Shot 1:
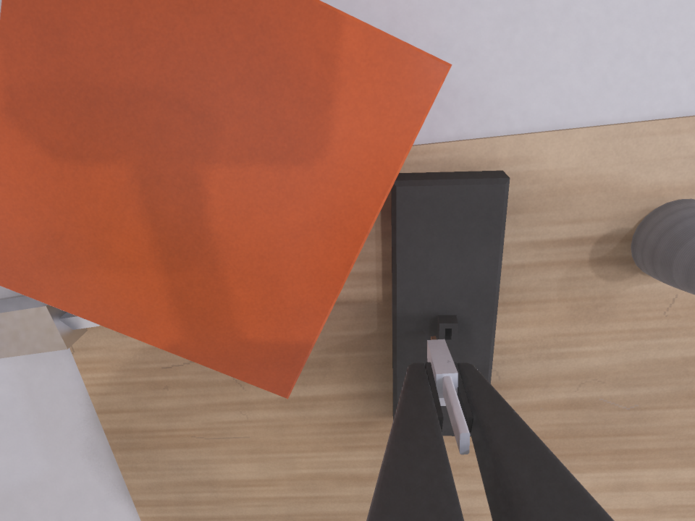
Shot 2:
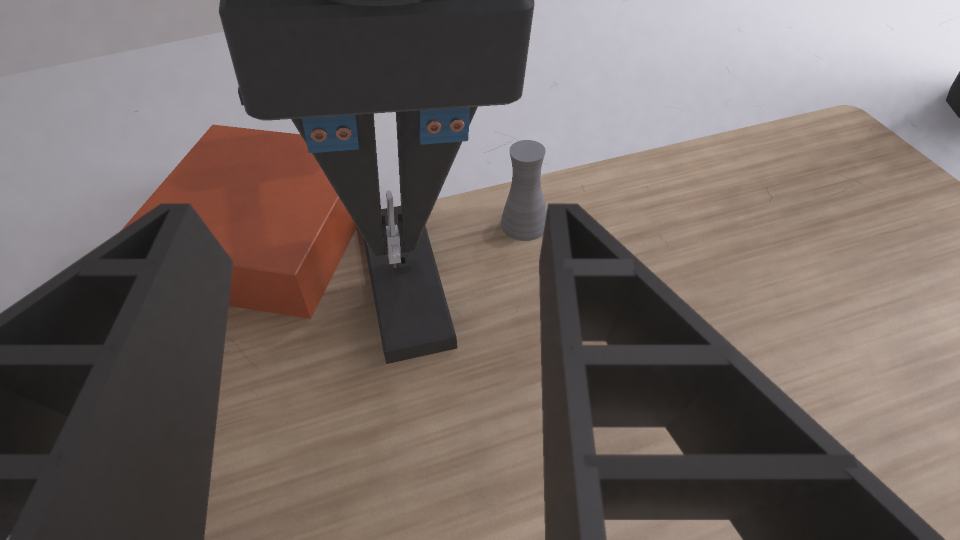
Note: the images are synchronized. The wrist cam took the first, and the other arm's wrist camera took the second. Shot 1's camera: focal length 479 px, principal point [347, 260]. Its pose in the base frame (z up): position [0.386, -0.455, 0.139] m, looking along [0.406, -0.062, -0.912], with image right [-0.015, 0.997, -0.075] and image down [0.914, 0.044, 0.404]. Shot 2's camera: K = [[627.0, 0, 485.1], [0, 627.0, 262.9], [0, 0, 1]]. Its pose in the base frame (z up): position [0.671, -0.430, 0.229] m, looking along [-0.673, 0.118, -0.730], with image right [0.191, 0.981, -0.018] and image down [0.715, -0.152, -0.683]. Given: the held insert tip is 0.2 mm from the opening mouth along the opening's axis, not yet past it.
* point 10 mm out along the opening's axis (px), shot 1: [452, 353]
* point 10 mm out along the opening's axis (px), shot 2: [400, 245]
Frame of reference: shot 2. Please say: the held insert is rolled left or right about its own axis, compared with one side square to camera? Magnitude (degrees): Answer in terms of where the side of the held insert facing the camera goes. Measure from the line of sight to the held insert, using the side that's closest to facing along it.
Hard to tell from this view: somewhere between 15° left and 29° right. A closer look or another angle would help.
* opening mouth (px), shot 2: [403, 260]
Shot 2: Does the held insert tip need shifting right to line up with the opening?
yes
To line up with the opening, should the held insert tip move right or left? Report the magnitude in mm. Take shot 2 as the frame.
right, 4 mm
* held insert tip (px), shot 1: [433, 341]
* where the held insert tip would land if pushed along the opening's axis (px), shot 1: [433, 340]
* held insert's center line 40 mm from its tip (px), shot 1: [462, 437]
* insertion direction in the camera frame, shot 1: [0.07, -0.40, 0.91]
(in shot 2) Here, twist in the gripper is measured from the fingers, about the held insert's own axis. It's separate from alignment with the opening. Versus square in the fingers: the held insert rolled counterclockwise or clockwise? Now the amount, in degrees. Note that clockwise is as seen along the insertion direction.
counterclockwise, 4°
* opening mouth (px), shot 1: [448, 334]
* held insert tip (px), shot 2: [394, 265]
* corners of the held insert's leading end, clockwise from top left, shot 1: [430, 336], [435, 335], [435, 345], [430, 346]
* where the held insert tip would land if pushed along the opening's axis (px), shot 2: [394, 265]
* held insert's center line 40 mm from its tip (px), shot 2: [389, 198]
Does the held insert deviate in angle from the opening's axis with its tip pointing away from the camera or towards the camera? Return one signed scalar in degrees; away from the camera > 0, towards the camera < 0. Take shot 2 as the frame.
-1
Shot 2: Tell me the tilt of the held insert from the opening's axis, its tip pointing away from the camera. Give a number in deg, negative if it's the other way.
-1
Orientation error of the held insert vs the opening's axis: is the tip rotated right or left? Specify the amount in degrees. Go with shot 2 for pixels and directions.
left, 4°
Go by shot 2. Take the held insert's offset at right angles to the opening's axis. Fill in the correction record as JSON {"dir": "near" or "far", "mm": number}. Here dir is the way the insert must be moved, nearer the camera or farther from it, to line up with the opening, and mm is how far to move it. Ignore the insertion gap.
{"dir": "far", "mm": 2}
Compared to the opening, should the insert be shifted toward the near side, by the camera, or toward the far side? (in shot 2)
Toward the far side, 2 mm.
